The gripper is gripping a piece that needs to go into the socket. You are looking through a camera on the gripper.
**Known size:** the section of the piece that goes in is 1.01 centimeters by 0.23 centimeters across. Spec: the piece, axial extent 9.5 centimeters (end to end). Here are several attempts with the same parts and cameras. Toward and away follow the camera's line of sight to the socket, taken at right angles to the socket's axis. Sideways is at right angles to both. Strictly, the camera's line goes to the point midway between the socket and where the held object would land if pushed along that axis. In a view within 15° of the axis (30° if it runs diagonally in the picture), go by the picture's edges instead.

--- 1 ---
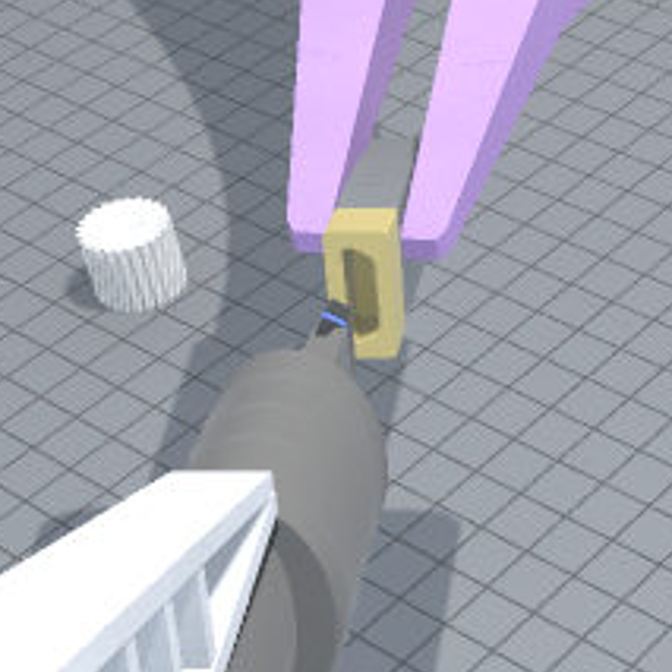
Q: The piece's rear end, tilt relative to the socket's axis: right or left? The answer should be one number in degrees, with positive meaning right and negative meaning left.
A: 0
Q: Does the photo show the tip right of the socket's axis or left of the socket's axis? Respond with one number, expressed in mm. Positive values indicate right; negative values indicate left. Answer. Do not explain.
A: 0
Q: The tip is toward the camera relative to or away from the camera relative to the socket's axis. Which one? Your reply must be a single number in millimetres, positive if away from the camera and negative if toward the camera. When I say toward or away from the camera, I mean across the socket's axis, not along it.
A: 0
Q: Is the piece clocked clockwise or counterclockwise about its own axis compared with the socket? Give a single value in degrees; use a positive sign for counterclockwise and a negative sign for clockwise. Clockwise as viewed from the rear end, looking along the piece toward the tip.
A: 0
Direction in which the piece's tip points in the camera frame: [0.00, -0.52, 0.86]

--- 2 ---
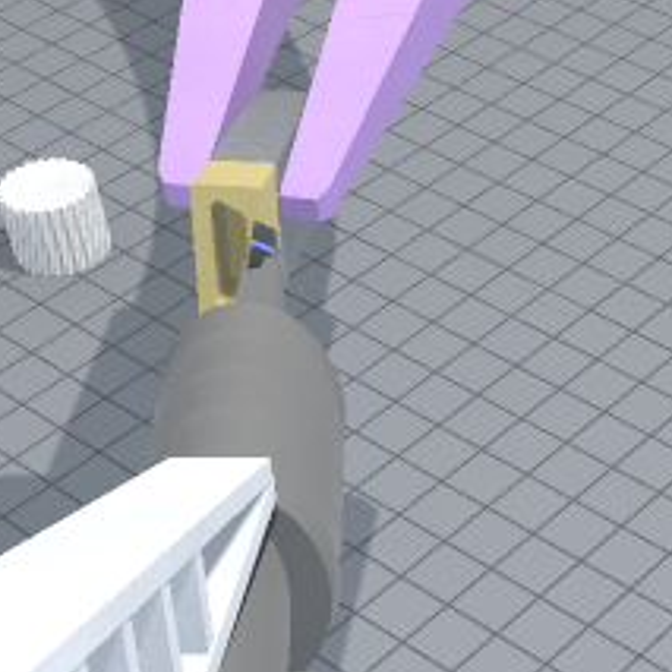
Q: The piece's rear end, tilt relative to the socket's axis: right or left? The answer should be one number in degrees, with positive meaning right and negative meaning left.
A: 9
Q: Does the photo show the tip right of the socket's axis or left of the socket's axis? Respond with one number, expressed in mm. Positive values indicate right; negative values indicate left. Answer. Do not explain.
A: 4
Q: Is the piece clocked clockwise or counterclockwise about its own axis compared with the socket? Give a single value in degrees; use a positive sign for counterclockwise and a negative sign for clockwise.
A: 3
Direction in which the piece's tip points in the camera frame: [-0.11, -0.61, 0.78]

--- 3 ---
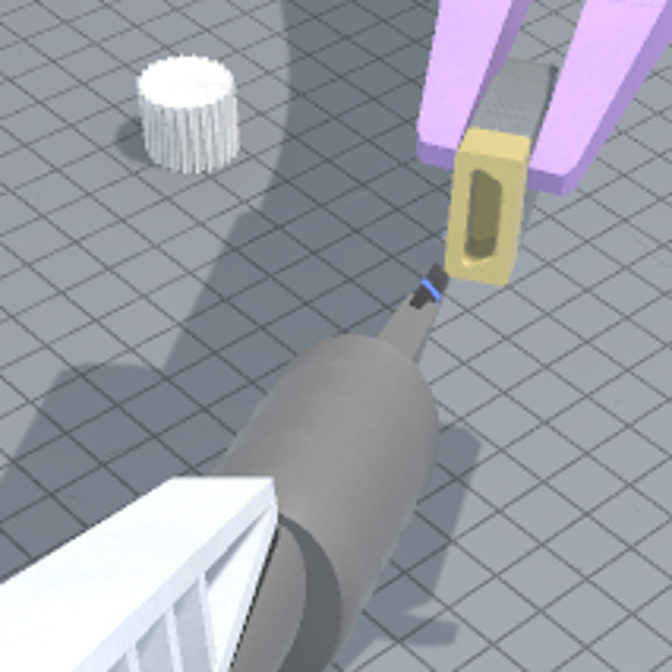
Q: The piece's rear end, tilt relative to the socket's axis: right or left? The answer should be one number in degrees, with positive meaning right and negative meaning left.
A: -4
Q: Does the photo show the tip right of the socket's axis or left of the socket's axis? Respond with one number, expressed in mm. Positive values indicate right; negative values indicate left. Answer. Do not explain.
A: -2
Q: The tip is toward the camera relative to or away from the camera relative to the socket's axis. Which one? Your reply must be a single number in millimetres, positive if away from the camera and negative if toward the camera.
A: 5
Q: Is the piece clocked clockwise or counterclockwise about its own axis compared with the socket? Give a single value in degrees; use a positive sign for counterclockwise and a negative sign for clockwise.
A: -14
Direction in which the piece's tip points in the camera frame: [0.16, -0.57, 0.81]

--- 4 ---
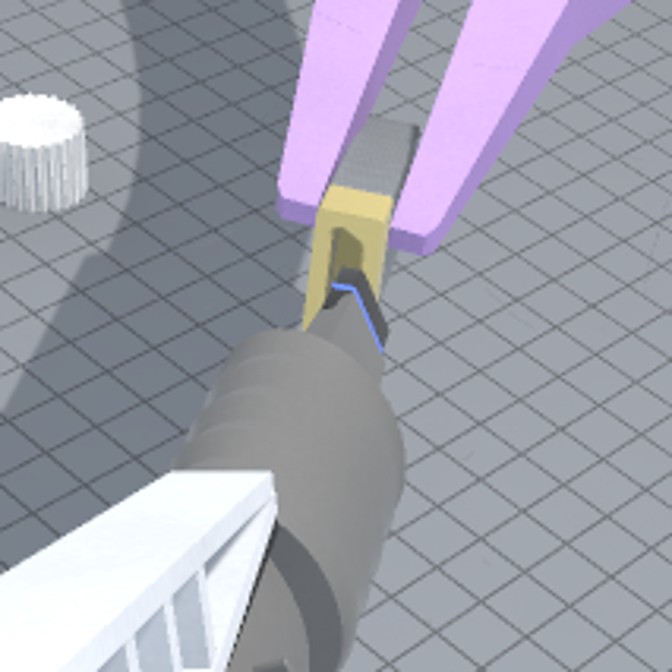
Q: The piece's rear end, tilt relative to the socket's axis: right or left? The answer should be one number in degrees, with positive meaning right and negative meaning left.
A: -1
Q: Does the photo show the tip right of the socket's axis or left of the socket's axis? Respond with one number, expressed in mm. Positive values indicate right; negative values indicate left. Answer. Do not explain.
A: 4
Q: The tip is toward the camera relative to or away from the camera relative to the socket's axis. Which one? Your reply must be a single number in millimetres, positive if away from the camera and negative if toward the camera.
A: -3
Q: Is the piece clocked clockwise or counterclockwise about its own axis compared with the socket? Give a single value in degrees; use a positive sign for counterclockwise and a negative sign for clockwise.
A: 30
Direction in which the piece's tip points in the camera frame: [0.05, -0.56, 0.83]

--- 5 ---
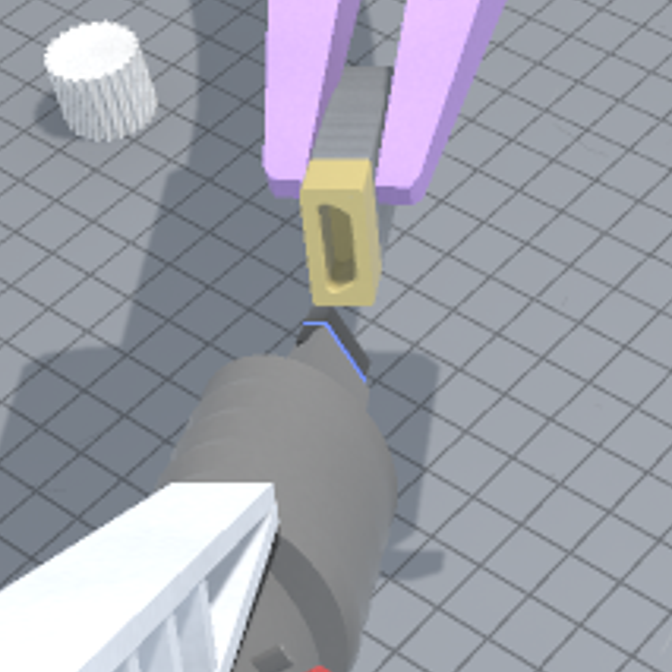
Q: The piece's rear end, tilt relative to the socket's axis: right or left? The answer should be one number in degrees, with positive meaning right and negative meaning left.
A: -3
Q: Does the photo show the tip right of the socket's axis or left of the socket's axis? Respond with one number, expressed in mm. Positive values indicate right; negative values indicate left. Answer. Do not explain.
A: 3
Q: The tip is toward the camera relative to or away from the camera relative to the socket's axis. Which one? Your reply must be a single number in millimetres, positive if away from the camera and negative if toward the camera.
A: -2
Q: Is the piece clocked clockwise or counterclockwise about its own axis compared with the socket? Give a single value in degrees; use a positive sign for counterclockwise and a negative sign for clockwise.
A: 29
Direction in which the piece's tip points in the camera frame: [0.00, -0.52, 0.86]

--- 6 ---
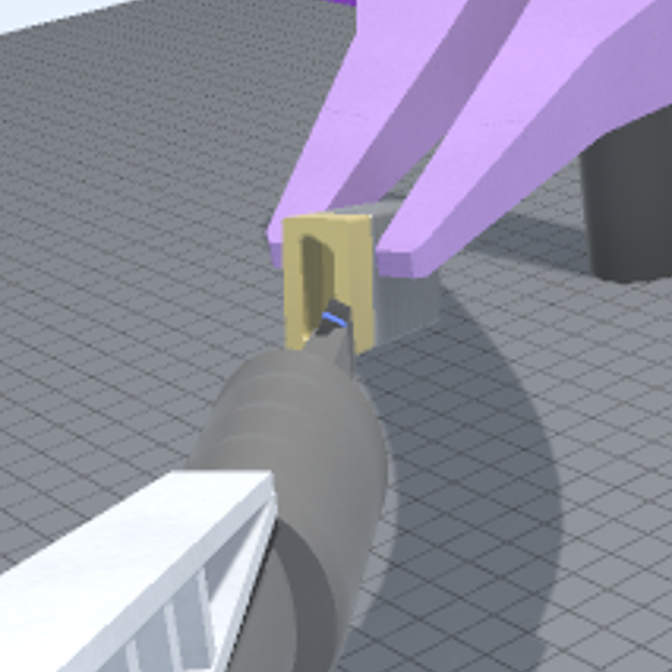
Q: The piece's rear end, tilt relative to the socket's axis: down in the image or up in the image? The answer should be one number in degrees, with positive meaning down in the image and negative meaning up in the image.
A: 17
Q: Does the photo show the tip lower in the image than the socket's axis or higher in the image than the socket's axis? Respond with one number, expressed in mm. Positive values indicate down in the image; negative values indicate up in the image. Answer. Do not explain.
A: 6
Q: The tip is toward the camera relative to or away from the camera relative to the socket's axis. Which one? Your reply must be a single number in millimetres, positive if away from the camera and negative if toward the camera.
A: -2
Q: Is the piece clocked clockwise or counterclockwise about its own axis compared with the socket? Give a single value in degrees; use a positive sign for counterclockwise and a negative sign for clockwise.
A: 0
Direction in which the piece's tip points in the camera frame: [0.00, -0.52, 0.86]
